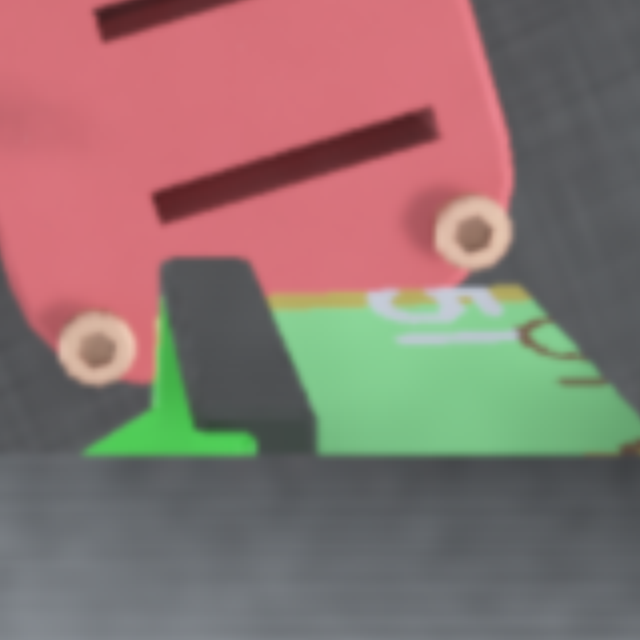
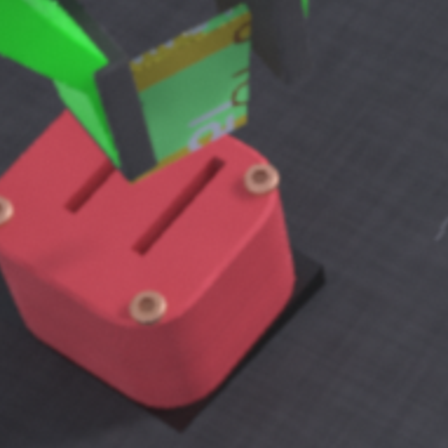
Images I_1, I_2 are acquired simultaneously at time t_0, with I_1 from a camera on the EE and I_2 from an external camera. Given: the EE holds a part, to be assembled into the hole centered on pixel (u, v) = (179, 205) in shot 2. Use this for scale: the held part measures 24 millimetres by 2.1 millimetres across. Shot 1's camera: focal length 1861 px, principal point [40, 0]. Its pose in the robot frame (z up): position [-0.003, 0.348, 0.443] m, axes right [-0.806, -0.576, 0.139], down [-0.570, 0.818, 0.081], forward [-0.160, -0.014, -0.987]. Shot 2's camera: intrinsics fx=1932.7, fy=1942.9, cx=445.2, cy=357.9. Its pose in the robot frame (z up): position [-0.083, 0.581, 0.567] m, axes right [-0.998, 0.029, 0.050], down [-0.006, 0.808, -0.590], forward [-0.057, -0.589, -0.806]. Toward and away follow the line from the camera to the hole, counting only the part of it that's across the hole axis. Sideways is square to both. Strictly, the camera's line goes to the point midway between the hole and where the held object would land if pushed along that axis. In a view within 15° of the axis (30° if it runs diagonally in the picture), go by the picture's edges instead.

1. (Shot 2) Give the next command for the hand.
Swing the part's back end 8° left and 4° away from the camera, pivoting on its leading end. Turn it 18° counterclockwise, as seen from its back end. Move the part 3.7 mm left and 4.5 mm away from the camera. Then slide it straight in.

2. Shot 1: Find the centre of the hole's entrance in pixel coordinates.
[295, 165]

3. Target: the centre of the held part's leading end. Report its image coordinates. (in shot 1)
[359, 304]

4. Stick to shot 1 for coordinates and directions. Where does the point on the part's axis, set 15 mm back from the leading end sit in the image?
[421, 394]

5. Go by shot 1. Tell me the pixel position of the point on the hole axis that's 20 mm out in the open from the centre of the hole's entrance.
[332, 223]

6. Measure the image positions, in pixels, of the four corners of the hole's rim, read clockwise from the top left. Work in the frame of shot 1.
[149, 192], [432, 104], [442, 139], [160, 226]

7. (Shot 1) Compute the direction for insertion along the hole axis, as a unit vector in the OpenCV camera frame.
[0.00, -0.13, 0.99]

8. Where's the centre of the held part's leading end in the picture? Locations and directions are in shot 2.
[185, 149]

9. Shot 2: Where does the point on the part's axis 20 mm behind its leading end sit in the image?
[185, 82]

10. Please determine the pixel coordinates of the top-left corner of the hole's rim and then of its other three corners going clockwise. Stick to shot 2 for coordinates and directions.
[214, 154], [227, 162], [143, 256], [129, 248]

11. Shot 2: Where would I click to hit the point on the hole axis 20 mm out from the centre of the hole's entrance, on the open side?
[161, 141]

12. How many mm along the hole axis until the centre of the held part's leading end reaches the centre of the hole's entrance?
22.0 mm

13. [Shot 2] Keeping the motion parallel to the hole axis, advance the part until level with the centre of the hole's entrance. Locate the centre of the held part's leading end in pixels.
[203, 219]

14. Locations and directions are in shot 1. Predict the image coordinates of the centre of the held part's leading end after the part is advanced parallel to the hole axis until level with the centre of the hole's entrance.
[315, 229]

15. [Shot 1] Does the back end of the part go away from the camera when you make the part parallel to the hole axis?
No

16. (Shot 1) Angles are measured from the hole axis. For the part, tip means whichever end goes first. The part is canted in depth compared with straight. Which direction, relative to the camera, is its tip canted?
Toward the camera
